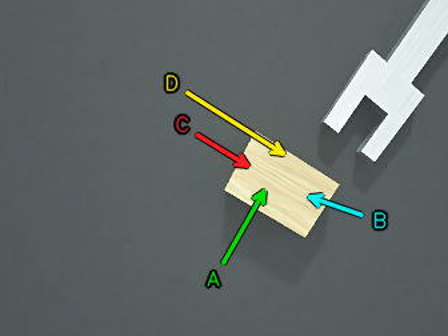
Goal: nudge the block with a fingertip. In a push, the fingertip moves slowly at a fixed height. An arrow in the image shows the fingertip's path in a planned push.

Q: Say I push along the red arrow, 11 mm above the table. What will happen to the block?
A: It slides along with almost no turn.
